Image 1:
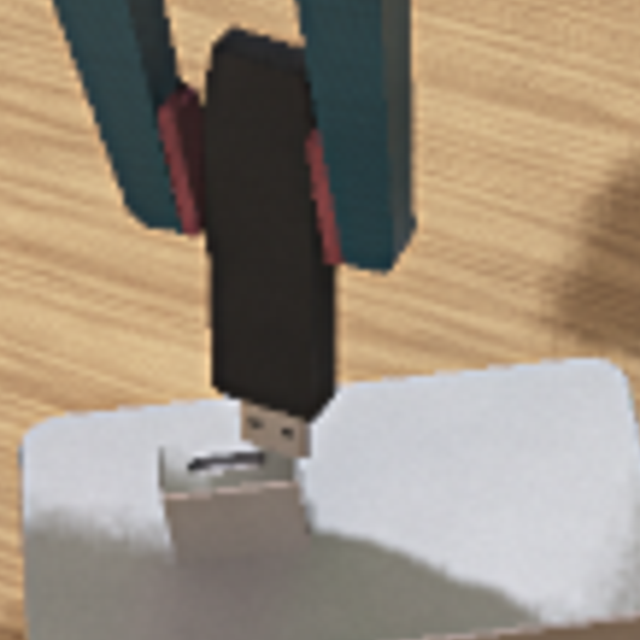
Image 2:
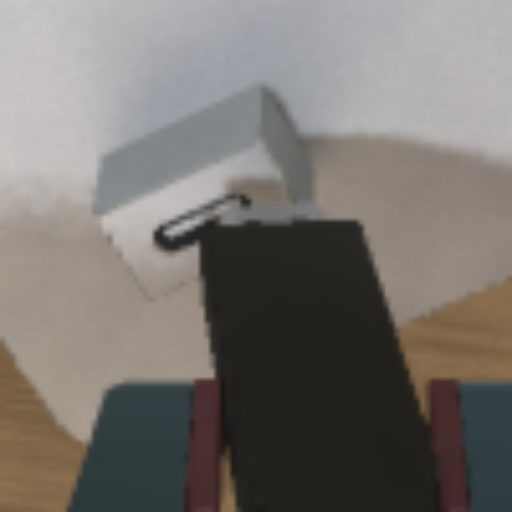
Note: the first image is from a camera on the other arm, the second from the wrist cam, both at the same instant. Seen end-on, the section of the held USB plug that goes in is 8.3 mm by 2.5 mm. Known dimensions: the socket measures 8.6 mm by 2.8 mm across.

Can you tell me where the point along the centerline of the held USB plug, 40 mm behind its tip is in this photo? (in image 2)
(338, 496)
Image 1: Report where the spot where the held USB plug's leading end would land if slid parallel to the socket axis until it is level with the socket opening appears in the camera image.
(279, 462)
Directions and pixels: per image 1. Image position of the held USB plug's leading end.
(276, 446)
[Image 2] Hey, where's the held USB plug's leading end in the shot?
(271, 218)
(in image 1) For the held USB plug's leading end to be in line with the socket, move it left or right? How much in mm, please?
Left, 5.6 mm
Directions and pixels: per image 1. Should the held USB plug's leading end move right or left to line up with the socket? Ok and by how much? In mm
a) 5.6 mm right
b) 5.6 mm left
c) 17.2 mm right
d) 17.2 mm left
b
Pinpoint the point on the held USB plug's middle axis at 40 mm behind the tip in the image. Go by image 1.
(269, 117)
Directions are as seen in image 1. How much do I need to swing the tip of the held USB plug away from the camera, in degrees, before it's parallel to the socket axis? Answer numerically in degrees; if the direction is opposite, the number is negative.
1
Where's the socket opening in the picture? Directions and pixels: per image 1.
(227, 462)
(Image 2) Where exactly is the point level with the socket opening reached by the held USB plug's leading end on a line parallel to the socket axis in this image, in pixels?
(271, 203)
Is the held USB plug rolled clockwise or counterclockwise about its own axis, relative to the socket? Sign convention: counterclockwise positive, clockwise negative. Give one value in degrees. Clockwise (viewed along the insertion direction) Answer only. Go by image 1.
-27
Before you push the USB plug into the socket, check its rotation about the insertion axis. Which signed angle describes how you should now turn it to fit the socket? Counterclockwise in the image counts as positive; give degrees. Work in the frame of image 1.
+27°
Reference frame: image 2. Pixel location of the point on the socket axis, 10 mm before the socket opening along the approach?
(197, 291)
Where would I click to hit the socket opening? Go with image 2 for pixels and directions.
(202, 223)
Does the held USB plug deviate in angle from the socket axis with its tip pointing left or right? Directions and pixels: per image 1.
Left
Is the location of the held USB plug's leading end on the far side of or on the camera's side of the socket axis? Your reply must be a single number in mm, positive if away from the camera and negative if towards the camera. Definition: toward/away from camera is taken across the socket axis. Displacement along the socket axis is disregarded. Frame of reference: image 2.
-2.1
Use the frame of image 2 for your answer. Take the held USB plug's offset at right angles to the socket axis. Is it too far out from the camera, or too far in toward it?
Too far in toward the camera, 2.1 mm.
